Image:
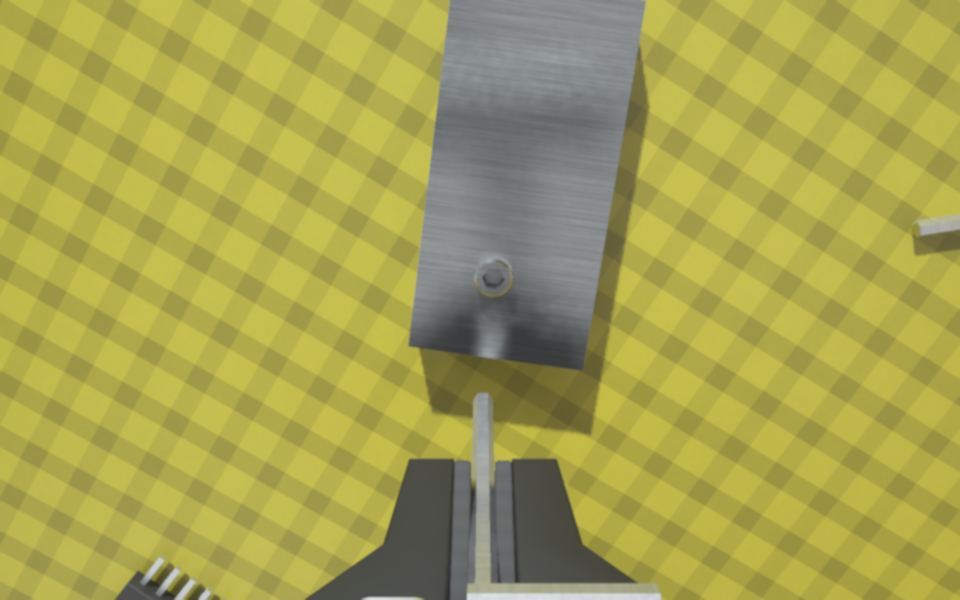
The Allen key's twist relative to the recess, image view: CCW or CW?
CCW

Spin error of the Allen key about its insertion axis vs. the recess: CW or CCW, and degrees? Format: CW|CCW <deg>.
CCW 8

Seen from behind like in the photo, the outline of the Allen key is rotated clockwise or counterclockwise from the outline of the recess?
counterclockwise

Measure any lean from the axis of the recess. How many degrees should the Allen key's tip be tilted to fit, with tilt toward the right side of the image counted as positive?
2°

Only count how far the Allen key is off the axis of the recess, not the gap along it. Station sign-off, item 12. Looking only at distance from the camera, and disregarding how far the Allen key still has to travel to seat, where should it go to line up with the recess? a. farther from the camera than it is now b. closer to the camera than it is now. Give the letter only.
b

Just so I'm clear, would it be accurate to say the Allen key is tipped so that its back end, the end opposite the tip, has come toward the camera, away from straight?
No

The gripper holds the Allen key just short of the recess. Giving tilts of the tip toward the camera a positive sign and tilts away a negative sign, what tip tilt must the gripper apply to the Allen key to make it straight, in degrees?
-3°

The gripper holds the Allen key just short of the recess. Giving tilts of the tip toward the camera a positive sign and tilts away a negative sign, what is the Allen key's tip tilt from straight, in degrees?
+3°
